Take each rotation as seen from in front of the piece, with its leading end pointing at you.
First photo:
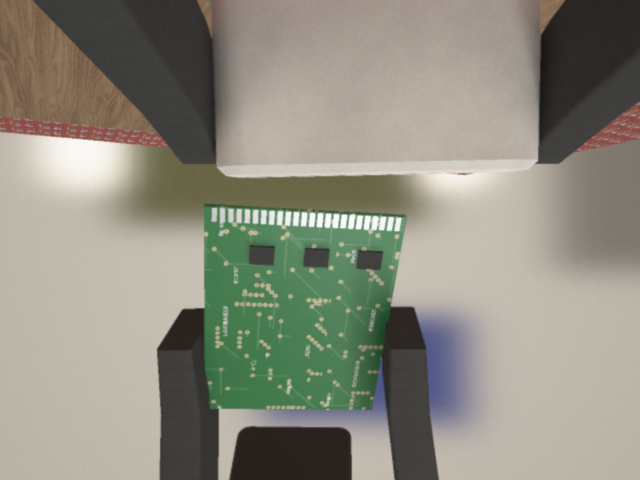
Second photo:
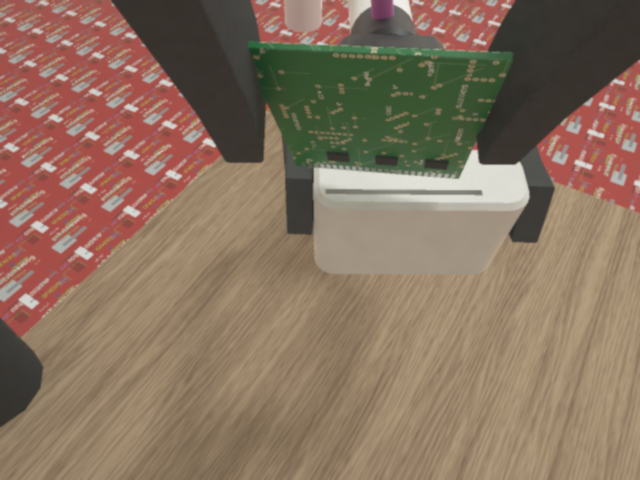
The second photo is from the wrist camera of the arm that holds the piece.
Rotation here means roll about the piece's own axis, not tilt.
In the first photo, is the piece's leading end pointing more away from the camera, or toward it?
Toward
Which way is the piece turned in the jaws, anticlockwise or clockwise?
Anticlockwise
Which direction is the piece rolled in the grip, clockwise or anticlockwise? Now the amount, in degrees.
7° anticlockwise
